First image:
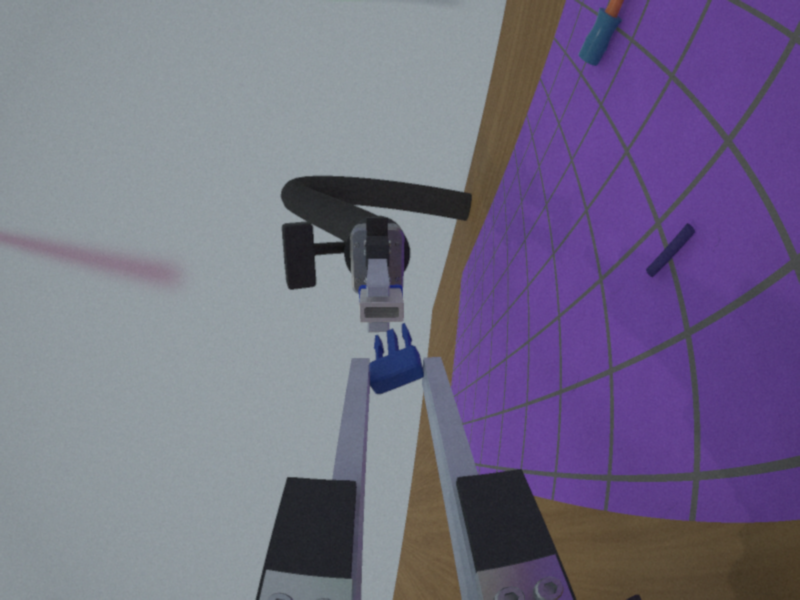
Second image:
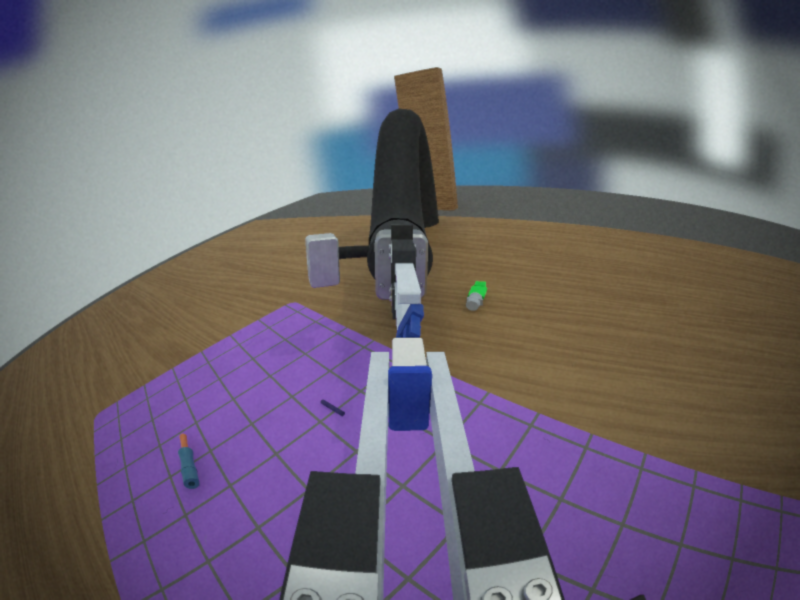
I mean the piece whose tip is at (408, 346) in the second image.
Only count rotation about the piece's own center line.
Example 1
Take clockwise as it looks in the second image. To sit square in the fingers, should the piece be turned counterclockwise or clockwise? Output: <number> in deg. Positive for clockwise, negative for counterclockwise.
-25

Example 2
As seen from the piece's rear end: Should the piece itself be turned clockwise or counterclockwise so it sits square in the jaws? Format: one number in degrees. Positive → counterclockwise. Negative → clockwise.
-25

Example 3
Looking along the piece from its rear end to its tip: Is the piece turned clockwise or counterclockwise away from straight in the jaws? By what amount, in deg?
25 degrees counterclockwise

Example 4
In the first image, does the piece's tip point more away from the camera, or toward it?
Away

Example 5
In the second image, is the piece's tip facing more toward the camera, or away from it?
Toward

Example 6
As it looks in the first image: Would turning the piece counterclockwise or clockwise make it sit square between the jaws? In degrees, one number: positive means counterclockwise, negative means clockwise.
-25
